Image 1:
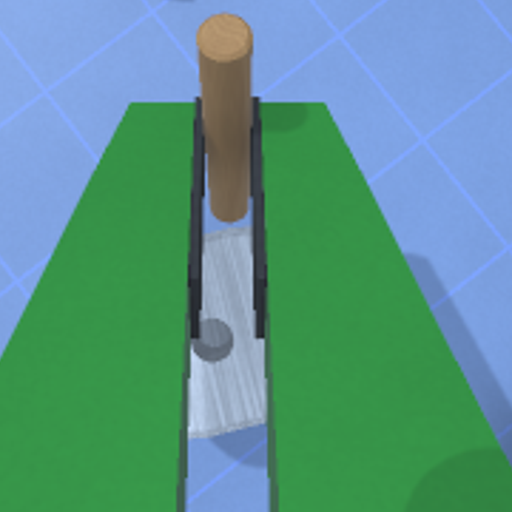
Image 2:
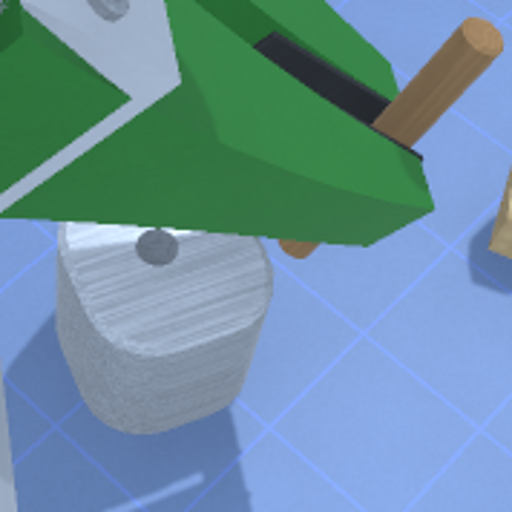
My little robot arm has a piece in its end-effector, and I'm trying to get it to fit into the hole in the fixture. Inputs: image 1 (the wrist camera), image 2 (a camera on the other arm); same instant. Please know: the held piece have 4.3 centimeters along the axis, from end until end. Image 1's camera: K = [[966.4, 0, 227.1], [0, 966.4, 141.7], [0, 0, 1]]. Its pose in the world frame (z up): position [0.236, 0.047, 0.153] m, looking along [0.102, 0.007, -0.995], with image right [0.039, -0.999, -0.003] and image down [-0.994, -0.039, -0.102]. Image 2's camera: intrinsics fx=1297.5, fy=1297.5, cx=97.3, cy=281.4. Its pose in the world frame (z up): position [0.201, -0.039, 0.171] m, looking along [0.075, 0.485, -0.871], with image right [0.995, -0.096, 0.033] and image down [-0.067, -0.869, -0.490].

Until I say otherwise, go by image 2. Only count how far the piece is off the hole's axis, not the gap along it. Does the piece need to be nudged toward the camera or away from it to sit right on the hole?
Toward it
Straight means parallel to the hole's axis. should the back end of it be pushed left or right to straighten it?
left
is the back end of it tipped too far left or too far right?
right
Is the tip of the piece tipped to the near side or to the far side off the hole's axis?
near side
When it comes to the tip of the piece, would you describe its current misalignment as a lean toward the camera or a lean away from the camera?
Toward
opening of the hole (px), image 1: (212, 340)
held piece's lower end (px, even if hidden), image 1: (229, 205)
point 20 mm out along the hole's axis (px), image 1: (208, 358)
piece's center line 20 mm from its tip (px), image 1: (227, 141)
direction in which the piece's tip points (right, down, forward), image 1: [0.01, 0.43, 0.90]
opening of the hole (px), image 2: (157, 247)
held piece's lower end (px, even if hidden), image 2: (292, 243)
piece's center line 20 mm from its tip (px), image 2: (371, 157)
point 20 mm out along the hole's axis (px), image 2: (169, 163)
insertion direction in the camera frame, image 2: [-0.03, 0.49, 0.87]
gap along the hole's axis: 1.4 mm
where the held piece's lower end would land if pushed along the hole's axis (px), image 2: (291, 248)
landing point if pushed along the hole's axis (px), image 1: (229, 205)
